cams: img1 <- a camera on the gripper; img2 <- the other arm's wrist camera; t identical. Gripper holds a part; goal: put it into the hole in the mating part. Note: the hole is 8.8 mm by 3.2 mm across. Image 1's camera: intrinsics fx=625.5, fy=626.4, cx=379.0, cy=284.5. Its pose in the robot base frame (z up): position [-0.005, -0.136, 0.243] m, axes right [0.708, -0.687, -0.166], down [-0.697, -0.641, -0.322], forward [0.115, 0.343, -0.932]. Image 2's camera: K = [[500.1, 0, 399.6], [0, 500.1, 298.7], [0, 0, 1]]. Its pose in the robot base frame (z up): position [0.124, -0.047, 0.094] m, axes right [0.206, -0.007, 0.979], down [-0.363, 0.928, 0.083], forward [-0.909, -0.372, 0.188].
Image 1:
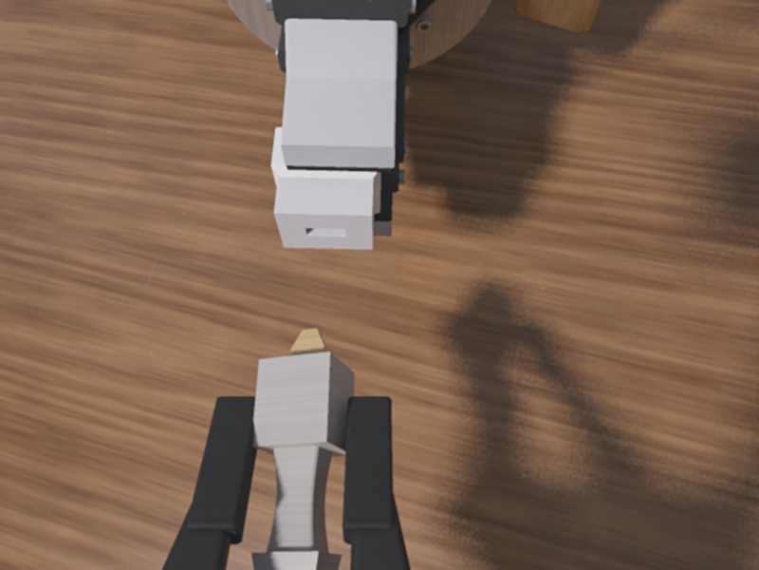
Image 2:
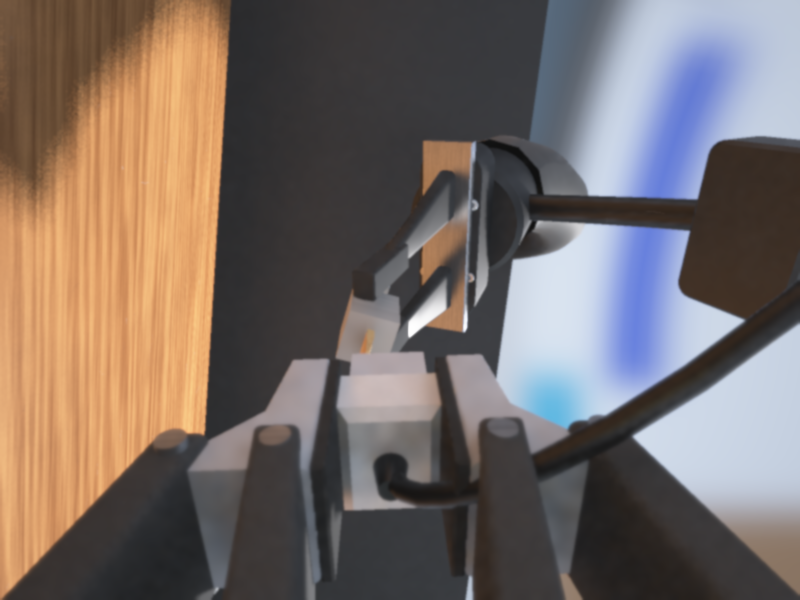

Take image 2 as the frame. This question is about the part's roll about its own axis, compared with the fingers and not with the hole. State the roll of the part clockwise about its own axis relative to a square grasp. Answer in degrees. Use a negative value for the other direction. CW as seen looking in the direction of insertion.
-18
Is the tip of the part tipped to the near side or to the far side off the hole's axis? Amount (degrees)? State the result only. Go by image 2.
far side, 1 degree
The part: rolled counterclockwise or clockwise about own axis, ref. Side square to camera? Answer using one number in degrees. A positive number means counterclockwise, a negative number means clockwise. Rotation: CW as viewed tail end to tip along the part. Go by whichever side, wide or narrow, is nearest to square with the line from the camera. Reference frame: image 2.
12
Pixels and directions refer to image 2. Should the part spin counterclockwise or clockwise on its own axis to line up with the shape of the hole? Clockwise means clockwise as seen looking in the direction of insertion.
clockwise
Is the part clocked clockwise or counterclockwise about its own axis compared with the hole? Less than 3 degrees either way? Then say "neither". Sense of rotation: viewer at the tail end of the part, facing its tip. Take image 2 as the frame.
counterclockwise
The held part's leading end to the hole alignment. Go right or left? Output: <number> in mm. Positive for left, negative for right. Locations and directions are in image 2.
-5.7
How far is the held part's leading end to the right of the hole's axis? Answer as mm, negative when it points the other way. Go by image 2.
-5.7
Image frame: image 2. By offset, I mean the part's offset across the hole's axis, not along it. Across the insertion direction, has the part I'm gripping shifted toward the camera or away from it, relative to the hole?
It has shifted away from the camera.
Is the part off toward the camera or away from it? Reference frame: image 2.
away
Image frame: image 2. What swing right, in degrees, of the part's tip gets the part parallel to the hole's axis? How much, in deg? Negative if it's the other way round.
1
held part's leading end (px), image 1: (310, 329)
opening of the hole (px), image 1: (325, 232)
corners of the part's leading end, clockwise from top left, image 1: (302, 330), (316, 328), (318, 329), (304, 331)
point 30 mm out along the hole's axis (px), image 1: (316, 357)
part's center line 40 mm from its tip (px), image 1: (299, 520)
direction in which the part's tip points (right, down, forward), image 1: [0.00, -0.90, 0.43]
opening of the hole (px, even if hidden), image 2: (388, 393)
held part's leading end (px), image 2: (366, 356)
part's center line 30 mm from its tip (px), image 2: (369, 308)
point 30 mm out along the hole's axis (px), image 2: (387, 333)
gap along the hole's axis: 21.8 mm
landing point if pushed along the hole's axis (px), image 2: (363, 403)
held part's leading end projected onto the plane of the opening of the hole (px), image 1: (317, 244)
